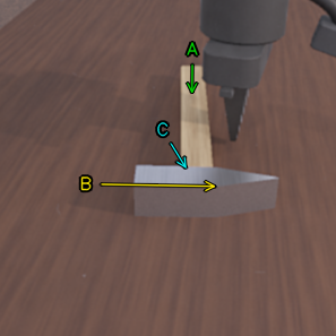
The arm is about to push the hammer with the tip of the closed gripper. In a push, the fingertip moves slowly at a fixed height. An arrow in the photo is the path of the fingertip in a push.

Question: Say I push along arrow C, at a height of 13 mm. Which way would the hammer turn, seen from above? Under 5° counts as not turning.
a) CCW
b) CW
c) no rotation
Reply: b
